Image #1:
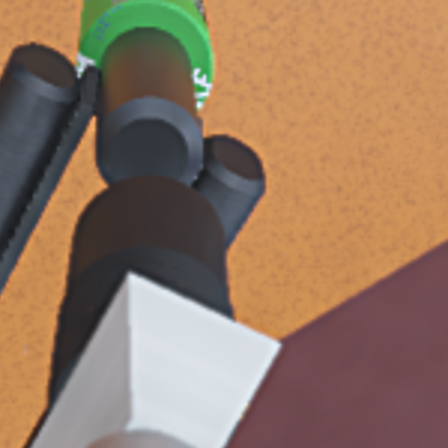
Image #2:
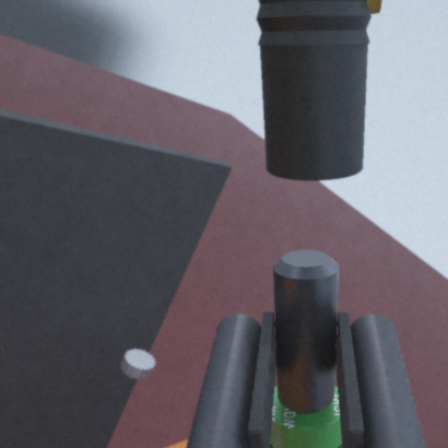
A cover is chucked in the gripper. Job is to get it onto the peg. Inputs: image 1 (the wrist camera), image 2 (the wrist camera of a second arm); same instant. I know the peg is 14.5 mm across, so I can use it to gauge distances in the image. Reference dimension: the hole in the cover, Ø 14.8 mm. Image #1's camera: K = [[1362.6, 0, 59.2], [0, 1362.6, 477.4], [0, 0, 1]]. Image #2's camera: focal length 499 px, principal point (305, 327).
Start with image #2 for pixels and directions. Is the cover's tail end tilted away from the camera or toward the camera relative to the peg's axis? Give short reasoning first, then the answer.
If it were straight, the cover would be seen about 79° from end-on
It's seen about 77° from end-on
Its tail end leans 79 - 77 = 2° toward the camera, so its leading end points away from the camera
Final answer: Toward
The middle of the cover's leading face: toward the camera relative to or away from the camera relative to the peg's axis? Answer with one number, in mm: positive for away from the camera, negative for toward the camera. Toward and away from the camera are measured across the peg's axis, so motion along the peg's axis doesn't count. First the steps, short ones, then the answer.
Image #2: leading end at (314, 169), peg at (305, 258)
Image #1: leading end at (148, 247), peg at (148, 156)
Let g be the gap along the axis, d the offset away from image #2's camera, and s the offset to the right in image #2
s ≈ 1.7 mm
In image #2 it looks 17.0 mm out along the axis: 0.94 g + 0.35 d = 17.0
In image #1 it looks 10.7 mm out along the axis: 0.34 g - 0.81 d + 0.48 s = 10.7
Solving: g = 19.6 mm, d = -4.0 mm
Final answer: -4.0
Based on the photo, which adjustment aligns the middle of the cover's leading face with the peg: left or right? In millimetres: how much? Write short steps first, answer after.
Leading end at (314, 169), peg at (305, 258)
Gap along the axis ≈ 19.6 mm
Pushed straight on, it lands at (313, 264)
Its miss has a component of 7.9 px right
Scale that way ≈ 4.64 px/mm
Offset = 7.9 / 4.64 = 1.7 mm
Final answer: Left, 1.7 mm
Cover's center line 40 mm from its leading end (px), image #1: (142, 422)
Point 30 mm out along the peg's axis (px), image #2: (305, 108)
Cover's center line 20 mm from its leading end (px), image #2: (313, 50)
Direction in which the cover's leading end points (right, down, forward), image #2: [0.02, 0.86, 0.51]
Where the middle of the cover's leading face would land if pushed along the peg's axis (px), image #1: (146, 188)
